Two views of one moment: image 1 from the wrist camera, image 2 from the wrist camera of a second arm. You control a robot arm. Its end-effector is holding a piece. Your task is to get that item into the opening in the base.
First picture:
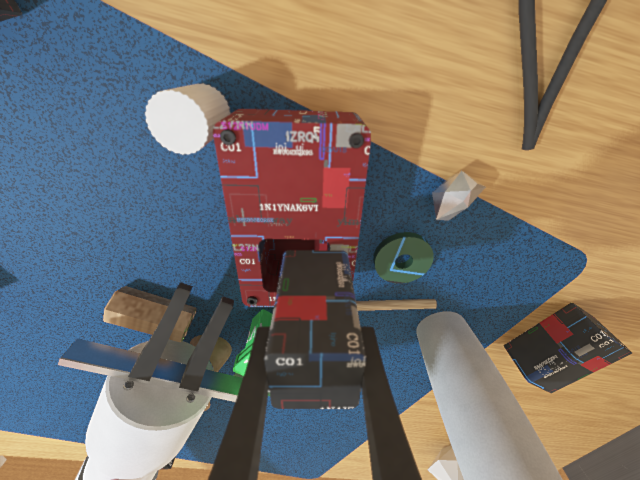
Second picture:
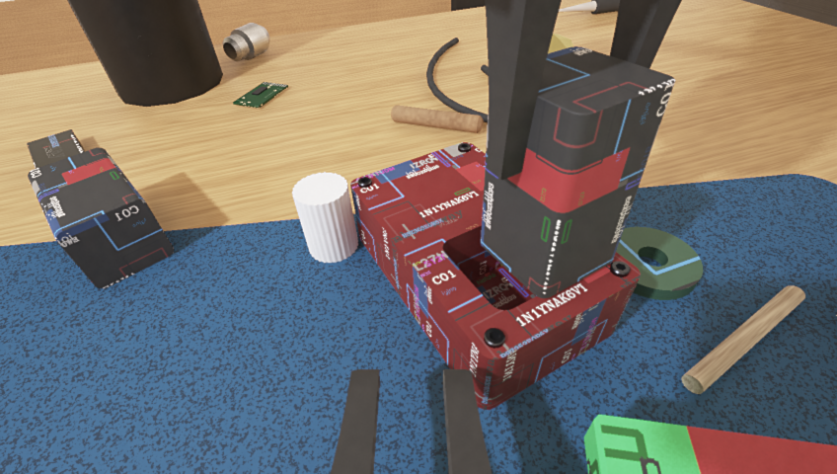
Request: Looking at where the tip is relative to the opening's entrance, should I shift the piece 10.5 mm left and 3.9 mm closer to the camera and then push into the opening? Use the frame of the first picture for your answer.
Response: Yes. It's already straight, so go ahead.
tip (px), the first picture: [315, 275]
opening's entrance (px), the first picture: [294, 267]
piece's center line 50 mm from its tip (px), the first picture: [315, 367]
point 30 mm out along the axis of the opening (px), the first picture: [290, 315]
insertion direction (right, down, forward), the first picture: [-0.01, -0.55, 0.84]
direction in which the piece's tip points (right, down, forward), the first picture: [-0.01, -0.52, 0.85]
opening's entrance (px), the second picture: [510, 256]
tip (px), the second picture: [544, 250]
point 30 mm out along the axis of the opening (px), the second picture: [522, 177]
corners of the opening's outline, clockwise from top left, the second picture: [437, 244], [517, 209], [588, 268], [500, 315]
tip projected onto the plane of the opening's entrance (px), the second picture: [544, 252]
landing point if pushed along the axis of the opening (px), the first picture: [315, 274]
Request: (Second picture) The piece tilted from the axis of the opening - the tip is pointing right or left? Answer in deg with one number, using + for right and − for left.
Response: 1.4
